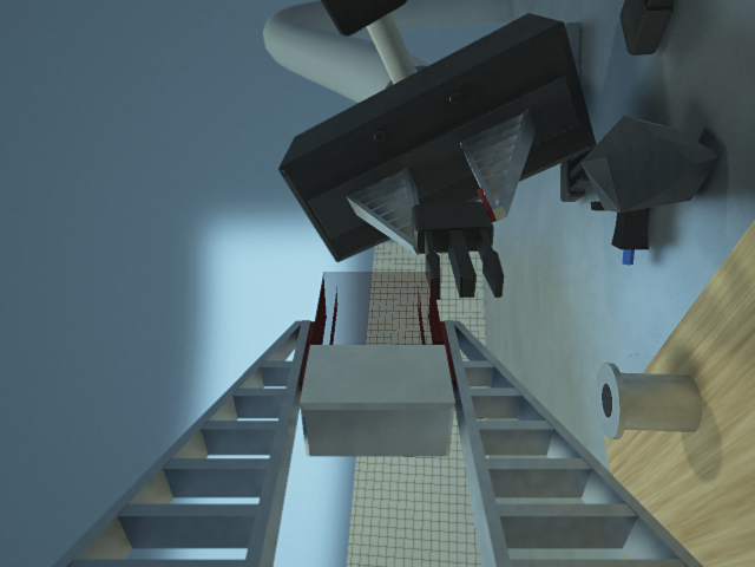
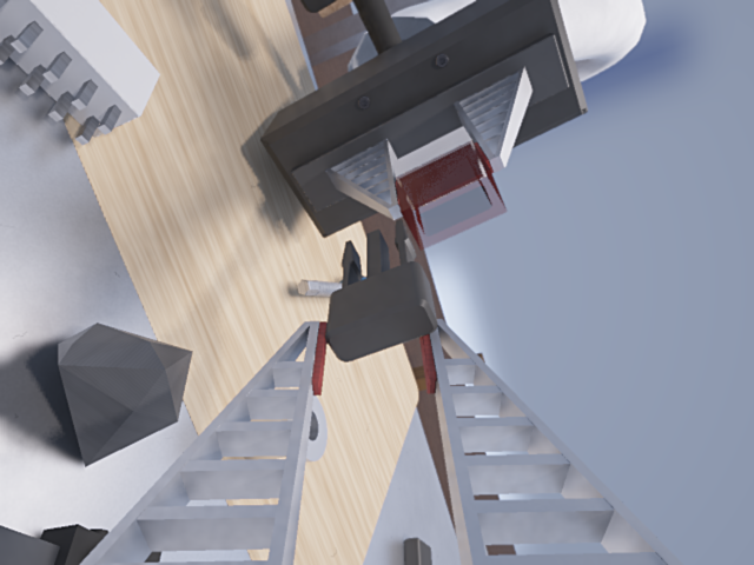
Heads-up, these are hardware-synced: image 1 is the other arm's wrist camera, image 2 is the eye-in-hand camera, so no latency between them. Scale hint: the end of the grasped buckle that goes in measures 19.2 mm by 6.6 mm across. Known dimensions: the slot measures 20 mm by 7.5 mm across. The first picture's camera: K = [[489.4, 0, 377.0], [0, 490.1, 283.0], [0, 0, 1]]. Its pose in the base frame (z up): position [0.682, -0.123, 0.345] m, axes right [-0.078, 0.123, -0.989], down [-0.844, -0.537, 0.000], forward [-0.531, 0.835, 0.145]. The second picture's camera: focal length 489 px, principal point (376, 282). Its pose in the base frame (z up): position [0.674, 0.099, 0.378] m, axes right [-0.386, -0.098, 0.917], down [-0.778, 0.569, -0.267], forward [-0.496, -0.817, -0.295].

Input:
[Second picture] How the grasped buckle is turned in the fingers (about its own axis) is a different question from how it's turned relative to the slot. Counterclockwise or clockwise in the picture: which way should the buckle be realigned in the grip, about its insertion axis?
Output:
clockwise

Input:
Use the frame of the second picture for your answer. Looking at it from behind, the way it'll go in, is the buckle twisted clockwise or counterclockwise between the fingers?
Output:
counterclockwise

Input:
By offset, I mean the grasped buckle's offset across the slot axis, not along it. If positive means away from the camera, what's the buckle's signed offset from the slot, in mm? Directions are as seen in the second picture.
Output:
+4 mm

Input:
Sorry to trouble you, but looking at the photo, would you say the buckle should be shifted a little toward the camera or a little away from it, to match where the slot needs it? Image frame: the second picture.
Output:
toward

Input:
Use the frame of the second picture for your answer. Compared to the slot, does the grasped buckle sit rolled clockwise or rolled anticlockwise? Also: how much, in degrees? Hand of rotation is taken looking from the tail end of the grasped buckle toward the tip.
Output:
clockwise, 3°
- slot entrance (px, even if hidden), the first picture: (377, 295)
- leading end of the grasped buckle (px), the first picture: (468, 287)
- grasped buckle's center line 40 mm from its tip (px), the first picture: (448, 219)
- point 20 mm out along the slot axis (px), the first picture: (377, 256)
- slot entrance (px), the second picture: (454, 211)
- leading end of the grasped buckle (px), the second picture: (377, 240)
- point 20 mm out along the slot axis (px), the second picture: (466, 246)
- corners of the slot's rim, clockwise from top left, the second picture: (414, 216), (483, 184), (493, 207), (426, 238)
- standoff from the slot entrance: 0 mm
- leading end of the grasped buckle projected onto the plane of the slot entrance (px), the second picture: (377, 239)
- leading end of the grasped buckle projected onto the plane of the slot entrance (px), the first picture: (468, 288)
